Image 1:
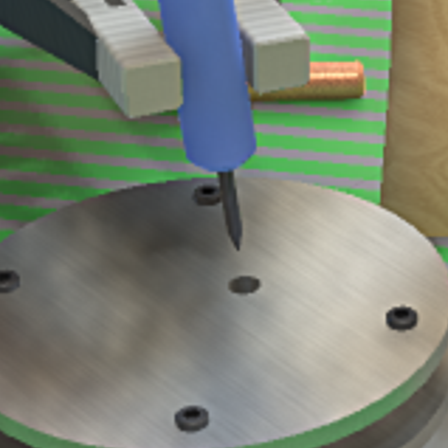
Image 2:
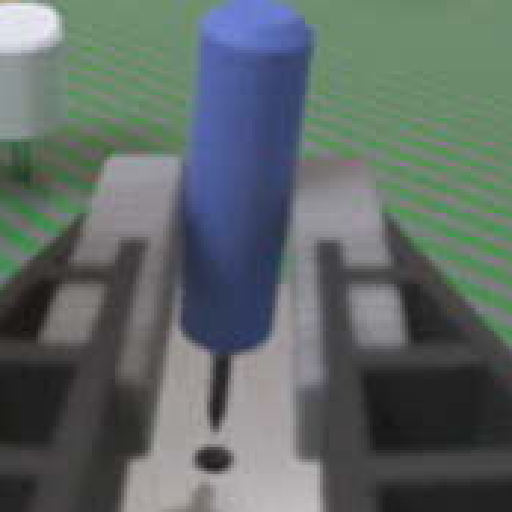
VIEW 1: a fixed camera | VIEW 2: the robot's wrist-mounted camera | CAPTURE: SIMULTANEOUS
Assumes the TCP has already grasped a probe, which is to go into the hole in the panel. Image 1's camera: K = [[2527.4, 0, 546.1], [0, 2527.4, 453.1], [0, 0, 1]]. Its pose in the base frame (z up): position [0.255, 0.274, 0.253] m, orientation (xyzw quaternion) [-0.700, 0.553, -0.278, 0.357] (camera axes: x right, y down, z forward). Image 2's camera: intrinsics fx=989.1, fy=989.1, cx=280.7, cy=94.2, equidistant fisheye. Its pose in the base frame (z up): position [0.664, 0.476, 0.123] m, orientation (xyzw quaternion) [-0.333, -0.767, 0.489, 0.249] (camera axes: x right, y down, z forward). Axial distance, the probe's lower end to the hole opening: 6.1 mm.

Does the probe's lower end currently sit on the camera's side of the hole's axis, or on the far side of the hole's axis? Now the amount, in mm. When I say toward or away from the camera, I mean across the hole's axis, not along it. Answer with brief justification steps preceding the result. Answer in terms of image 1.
Image 1: lower end at (238, 250), hole at (244, 285)
Image 2: lower end at (214, 433), hole at (213, 459)
Let g be the gap along the axis, d the offset away from image 1's camera, and s the offset to the right in image 1
s ≈ -0.5 mm
In image 1 it looks 5.8 mm out along the axis: 0.85 g + 0.53 d = 5.8
In image 2 it looks 3.4 mm out along the axis: 0.71 g - 0.66 d + 0.26 s = 3.4
Solving: g = 6.1 mm, d = 1.2 mm
So: 1.2 mm to the far side

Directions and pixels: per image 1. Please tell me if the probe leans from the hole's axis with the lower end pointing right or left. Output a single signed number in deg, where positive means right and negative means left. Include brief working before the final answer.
Lower end at (238, 250)
30 mm back along its center line: (211, 90)
If it were straight, that would be at (223, 90)
The difference has a component of 12.4 px left
At about 6.31 px/mm, that's 12.4 / 6.31 = 2.0 mm
Its back end leans asin(2.0 / 30) = 4° that way, so its lower end points right
So: 4

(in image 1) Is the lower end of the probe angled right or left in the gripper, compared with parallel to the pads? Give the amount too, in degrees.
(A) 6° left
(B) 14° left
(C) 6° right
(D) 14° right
C

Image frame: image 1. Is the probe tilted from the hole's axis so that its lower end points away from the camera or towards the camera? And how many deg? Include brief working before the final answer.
If it were straight, the probe would be seen about 59° from end-on
It's seen about 60° from end-on
Its back end leans 60 - 59 = 1° away from the camera, so its lower end points towards the camera
So: 1° towards
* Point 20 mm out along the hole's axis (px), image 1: (234, 181)
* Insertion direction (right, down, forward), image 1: [0.01, 0.81, 0.59]
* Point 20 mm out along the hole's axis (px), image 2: (216, 346)
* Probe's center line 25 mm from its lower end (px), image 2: (230, 284)
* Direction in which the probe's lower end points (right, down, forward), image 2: [-0.11, 0.90, 0.43]
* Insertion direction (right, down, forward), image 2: [-0.06, 0.92, 0.40]
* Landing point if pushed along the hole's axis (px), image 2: (213, 465)
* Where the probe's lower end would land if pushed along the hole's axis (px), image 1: (241, 281)

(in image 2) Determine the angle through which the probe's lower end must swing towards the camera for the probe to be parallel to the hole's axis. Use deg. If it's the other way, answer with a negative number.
2

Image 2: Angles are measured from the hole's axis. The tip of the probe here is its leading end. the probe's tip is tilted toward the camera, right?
no
